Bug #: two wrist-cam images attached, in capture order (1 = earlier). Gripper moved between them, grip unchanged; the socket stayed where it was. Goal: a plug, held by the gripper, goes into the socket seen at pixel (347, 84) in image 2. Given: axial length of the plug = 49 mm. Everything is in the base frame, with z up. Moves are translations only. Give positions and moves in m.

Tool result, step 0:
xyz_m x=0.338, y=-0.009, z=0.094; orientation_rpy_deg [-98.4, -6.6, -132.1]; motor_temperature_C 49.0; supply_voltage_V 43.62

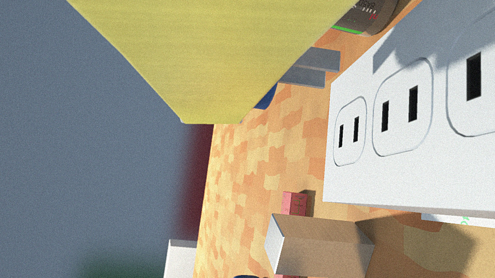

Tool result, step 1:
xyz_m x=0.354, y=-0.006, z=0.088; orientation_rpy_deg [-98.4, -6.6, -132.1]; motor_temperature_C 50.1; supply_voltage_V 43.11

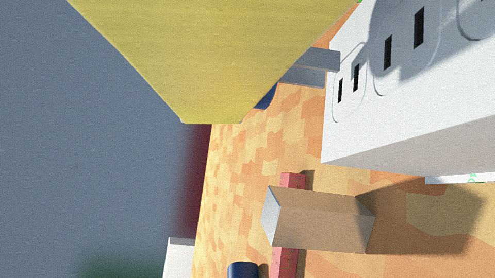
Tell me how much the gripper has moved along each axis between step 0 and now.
x=0.016, y=0.003, z=-0.006

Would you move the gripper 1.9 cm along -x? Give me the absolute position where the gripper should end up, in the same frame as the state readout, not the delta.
x=0.335, y=-0.006, z=0.088
